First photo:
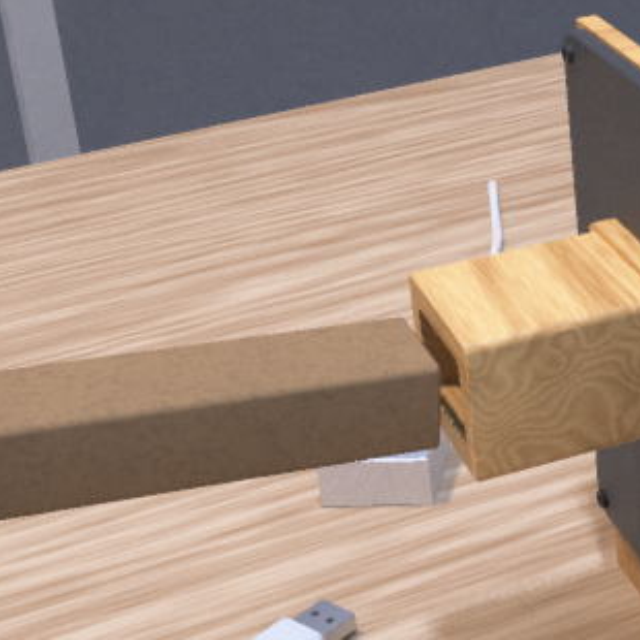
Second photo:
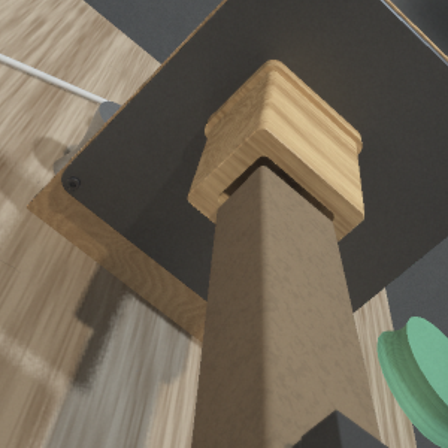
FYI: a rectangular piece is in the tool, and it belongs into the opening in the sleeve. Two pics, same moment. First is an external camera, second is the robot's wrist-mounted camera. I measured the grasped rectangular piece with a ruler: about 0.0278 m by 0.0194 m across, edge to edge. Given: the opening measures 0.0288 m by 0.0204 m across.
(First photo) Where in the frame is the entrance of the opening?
(442, 375)
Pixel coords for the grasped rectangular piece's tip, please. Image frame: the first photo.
(421, 380)
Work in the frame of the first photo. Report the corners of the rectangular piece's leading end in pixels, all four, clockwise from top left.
(403, 318), (440, 368), (440, 445), (403, 392)
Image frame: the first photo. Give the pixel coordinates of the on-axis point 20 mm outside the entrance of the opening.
(351, 398)
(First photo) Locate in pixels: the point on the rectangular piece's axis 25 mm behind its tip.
(306, 398)
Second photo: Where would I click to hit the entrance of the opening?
(276, 208)
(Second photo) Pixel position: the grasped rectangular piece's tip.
(275, 217)
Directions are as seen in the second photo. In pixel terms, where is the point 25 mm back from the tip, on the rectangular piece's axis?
(278, 268)
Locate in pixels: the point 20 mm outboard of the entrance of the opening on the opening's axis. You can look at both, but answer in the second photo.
(271, 250)
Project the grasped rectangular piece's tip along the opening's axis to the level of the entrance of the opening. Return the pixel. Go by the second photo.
(276, 208)
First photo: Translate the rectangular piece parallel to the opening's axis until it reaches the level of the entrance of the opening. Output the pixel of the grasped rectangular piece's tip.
(442, 375)
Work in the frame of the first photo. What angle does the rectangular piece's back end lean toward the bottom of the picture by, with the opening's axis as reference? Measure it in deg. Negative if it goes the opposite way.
-5
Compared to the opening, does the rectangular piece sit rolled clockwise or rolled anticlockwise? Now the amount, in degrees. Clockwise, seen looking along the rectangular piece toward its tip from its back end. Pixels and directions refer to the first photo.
0°
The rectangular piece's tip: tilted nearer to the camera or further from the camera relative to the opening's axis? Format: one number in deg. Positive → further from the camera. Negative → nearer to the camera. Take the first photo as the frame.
4
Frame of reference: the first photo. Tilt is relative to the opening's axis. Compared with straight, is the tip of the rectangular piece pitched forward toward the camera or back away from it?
The tip is pitched back away from the camera.
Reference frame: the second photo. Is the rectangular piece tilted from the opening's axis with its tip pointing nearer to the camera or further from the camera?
Further
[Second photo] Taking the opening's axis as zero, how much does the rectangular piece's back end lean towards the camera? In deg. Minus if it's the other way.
5
